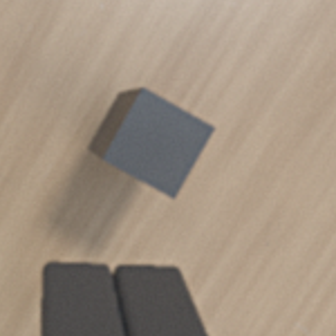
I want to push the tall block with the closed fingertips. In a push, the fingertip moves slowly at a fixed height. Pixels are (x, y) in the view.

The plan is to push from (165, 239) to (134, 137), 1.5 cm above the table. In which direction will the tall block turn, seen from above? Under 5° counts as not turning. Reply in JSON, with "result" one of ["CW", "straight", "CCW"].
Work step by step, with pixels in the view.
In the view, it goes mostly up.
The center of mass is at (143, 139). Projected to the push's height, it's at (135, 137).
The push's line passes through the center of mass.
Pushing up, through the center of mass, slides it with almost no turn.
Answer: {"result": "straight"}
